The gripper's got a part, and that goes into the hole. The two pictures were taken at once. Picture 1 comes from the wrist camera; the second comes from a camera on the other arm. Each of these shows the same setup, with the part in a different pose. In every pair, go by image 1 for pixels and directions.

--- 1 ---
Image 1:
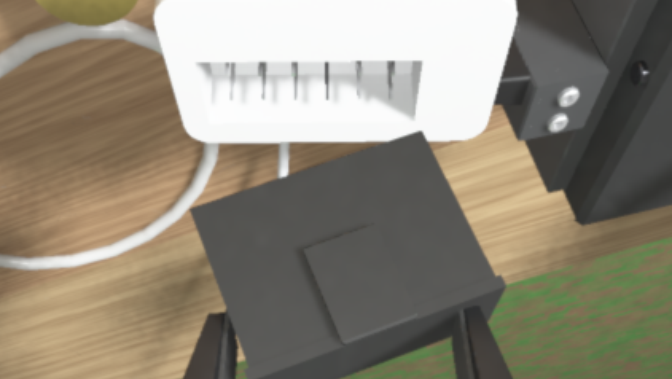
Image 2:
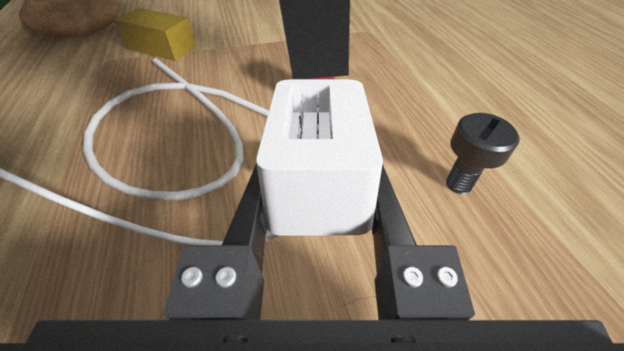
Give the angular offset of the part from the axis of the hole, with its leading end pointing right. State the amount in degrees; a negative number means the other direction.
-21

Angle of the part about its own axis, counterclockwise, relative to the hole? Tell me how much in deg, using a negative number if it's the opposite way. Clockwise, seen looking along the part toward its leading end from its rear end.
1

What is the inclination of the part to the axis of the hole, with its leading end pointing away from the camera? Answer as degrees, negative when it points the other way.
-3

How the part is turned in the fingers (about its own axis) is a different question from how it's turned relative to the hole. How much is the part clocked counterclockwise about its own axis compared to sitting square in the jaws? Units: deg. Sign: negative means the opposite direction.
-1
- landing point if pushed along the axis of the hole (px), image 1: [309, 79]
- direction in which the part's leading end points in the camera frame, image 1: [-0.37, -0.89, 0.28]
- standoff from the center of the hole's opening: 24 mm

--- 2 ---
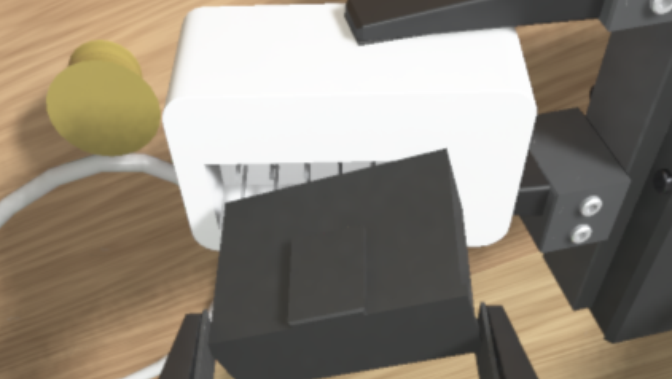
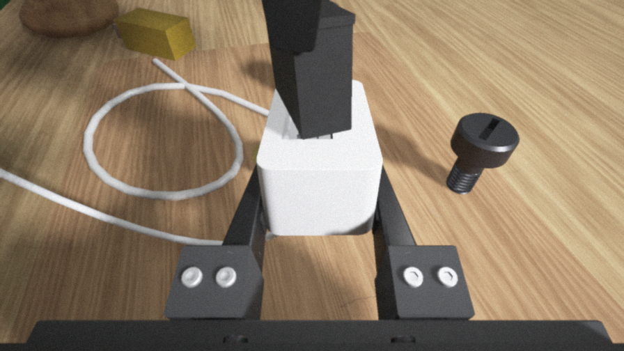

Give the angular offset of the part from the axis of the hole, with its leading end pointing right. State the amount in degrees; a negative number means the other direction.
1

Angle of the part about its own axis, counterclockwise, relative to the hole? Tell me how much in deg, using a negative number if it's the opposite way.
17

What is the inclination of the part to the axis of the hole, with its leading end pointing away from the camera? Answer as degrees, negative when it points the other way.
-3

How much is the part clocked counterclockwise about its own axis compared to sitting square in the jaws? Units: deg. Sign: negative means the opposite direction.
17
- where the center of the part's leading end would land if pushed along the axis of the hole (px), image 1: [344, 195]
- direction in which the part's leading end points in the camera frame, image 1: [0.00, -0.86, 0.51]
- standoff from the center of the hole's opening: 2 mm

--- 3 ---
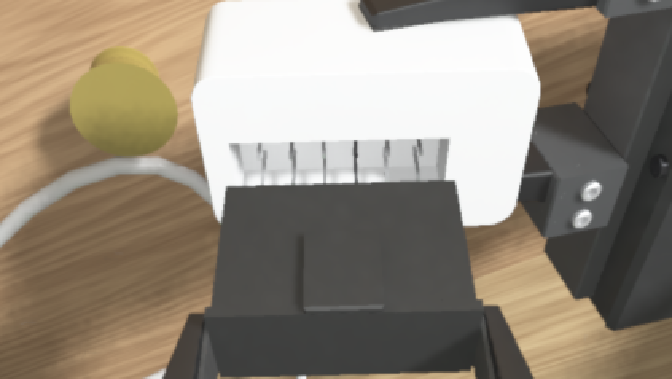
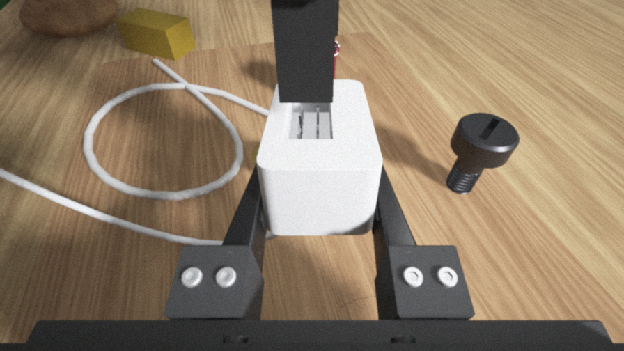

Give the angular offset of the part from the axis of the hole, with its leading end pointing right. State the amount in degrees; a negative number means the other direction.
0

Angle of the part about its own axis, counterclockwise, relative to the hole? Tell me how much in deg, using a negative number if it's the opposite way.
0

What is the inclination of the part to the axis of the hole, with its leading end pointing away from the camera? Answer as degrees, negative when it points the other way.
0

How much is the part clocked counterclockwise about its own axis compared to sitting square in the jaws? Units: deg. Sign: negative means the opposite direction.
0
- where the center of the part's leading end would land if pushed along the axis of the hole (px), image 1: [340, 175]
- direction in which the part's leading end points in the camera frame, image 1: [-0.02, -0.80, 0.60]
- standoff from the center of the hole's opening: 11 mm

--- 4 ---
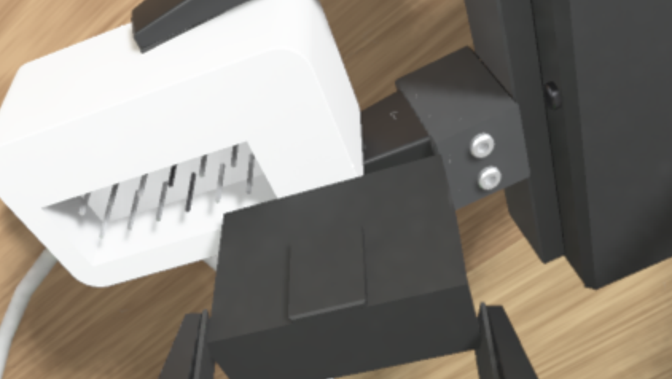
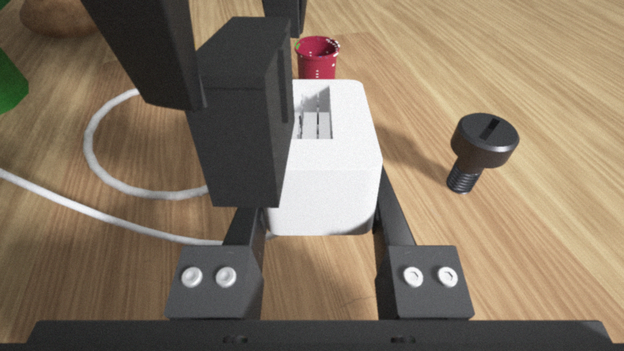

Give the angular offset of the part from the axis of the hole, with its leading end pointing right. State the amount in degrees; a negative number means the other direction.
0

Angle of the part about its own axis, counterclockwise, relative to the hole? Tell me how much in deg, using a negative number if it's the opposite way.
-2

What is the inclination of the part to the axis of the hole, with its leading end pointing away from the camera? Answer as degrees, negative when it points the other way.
0

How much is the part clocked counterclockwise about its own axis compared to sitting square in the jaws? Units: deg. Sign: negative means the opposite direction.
17
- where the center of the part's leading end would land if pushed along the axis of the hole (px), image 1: [341, 214]
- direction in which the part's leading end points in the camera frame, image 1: [-0.02, -0.80, 0.60]
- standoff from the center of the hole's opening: 0 mm
